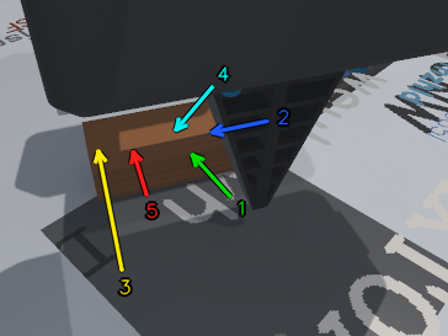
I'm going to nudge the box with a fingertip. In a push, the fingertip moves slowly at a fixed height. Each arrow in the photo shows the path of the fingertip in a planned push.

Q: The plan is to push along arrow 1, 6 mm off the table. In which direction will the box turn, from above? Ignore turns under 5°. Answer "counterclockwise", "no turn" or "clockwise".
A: counterclockwise
